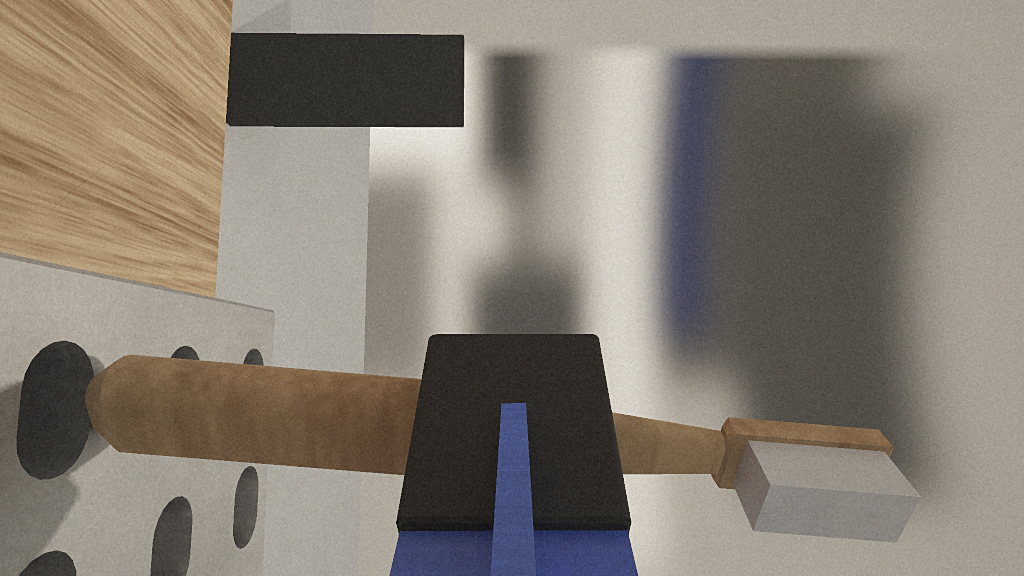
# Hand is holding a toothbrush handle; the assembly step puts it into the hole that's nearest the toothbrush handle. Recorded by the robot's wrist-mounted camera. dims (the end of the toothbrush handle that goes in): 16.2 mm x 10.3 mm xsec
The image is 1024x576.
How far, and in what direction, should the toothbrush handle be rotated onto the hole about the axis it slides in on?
33 degrees clockwise
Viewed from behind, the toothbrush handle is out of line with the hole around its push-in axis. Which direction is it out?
Counterclockwise
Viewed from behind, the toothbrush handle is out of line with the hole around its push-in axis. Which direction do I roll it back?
Clockwise
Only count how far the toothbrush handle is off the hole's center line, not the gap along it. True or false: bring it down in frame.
True
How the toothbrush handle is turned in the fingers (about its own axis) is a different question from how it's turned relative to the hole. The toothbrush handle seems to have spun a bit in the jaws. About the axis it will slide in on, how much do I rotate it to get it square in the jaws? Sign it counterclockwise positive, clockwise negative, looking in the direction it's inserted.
11°
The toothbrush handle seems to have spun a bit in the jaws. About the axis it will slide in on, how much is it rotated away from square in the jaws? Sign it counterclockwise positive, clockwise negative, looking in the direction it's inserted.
-11°
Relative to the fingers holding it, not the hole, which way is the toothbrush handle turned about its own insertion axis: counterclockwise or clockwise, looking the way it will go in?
Clockwise
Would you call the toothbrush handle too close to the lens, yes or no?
No
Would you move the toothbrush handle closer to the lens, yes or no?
Yes
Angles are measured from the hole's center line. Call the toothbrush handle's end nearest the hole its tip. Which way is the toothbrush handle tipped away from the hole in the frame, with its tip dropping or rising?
rising
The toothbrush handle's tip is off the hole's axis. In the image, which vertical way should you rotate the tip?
Down
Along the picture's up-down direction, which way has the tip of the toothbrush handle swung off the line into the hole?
Upward
